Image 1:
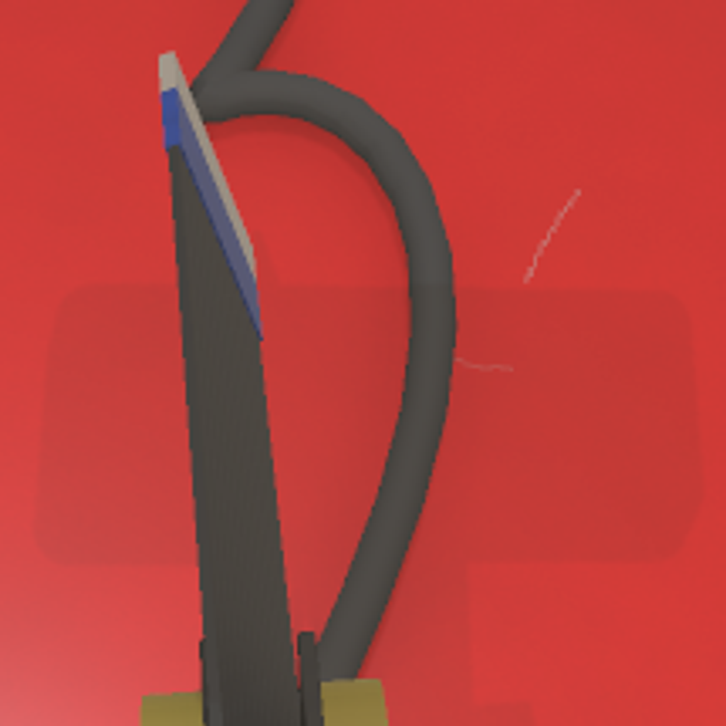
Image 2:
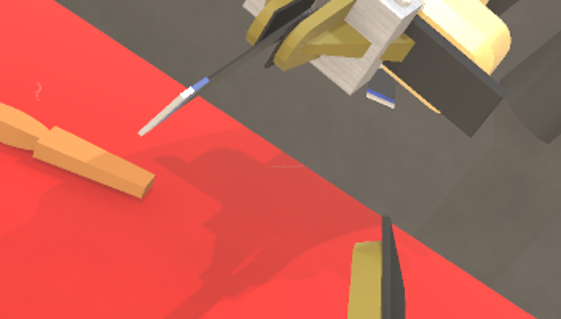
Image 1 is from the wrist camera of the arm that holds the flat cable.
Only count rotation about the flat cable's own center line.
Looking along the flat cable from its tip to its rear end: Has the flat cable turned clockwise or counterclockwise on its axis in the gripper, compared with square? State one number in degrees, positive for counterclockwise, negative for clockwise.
-15
